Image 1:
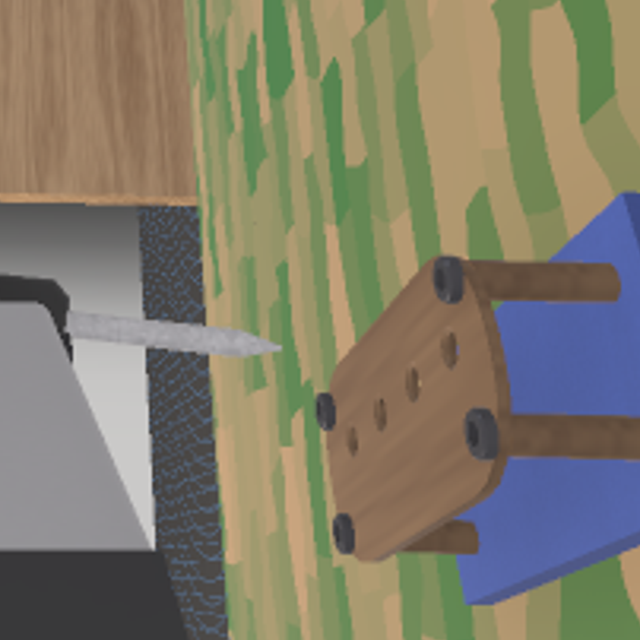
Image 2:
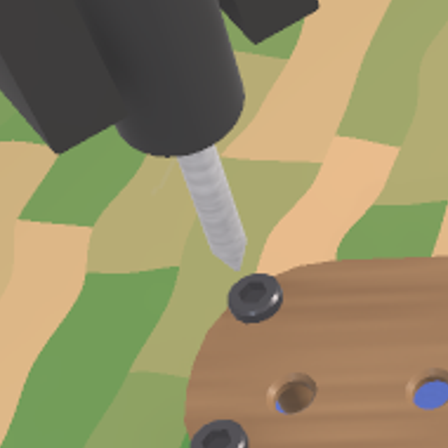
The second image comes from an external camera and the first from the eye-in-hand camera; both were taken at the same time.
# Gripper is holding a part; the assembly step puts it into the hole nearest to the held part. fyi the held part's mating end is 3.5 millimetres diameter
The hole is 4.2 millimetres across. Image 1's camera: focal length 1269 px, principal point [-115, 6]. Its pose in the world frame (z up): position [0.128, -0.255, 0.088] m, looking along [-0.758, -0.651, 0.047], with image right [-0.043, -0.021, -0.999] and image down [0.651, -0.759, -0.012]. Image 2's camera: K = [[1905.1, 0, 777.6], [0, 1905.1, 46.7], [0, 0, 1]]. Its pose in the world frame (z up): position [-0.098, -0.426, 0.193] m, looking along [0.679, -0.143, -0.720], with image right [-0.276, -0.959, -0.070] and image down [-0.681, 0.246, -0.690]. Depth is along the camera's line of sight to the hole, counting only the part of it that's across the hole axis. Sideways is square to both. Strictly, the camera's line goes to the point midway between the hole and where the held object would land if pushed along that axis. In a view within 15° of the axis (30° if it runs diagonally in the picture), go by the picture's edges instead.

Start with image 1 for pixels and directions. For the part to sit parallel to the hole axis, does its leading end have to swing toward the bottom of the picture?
No
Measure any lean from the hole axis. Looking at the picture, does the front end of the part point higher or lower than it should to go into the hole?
lower
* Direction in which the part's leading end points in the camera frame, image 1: [0.97, 0.06, -0.23]
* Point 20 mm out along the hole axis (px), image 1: [290, 344]
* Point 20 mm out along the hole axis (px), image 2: [240, 281]
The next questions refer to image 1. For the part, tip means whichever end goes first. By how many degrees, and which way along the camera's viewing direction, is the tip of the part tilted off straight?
9° toward the camera
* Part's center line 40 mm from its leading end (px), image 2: [153, 31]
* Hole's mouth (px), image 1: [449, 348]
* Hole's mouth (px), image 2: [291, 393]
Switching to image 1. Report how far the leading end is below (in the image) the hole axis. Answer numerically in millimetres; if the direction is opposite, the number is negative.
0.5
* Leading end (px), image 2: [237, 269]
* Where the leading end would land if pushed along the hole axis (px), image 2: [291, 389]
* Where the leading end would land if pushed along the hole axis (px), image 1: [450, 352]
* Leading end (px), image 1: [281, 348]
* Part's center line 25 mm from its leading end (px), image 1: [85, 326]
